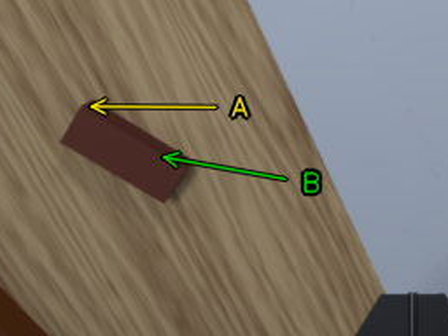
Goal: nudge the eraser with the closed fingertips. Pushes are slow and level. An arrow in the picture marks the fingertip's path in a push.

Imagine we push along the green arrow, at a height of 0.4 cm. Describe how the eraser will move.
It slides along with almost no turn.

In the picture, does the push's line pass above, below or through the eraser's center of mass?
Through it

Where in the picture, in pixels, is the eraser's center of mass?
[128, 151]

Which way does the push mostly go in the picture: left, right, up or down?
left

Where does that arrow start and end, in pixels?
From [285, 179] to [164, 157]
